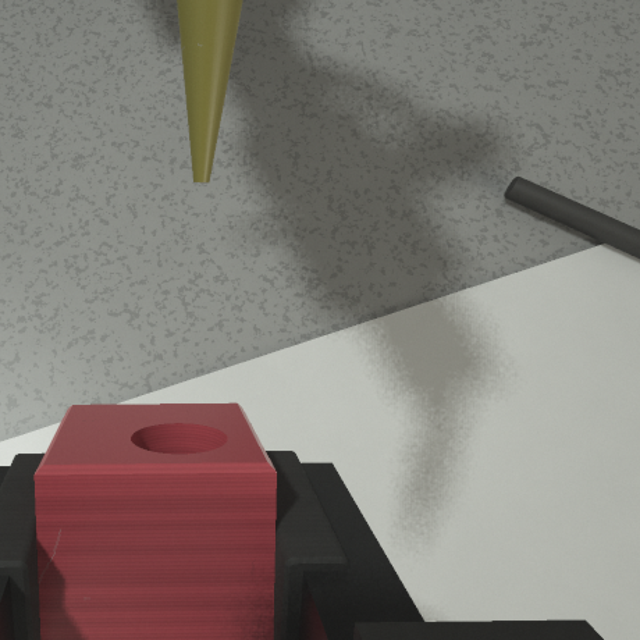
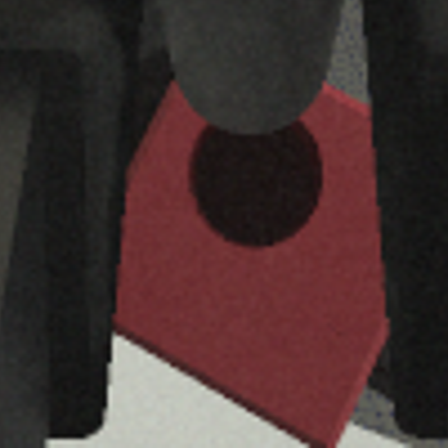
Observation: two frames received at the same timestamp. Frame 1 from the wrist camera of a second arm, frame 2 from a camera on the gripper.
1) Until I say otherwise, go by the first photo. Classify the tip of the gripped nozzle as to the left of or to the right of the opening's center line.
Right

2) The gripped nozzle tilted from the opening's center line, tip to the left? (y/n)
Yes

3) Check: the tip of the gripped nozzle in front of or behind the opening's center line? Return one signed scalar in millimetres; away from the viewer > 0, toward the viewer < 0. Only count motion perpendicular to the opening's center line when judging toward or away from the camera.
-3.5

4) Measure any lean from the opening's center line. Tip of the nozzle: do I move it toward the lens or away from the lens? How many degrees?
Toward the lens, 4°

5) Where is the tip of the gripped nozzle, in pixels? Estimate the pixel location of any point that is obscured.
(201, 182)

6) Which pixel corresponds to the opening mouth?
(179, 437)

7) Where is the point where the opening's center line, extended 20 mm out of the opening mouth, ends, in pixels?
(178, 288)

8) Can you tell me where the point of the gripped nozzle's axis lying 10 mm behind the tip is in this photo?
(205, 94)

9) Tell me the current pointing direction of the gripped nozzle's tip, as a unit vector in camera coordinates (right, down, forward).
[-0.03, 0.97, 0.22]

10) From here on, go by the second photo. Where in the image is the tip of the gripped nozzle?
(249, 107)

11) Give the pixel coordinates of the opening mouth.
(255, 174)

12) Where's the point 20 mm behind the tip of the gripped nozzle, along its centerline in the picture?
(250, 70)

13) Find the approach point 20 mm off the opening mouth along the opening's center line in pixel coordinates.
(256, 170)

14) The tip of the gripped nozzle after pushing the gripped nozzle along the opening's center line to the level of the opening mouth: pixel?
(248, 124)

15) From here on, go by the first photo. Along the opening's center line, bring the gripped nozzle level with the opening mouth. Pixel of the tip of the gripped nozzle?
(200, 446)
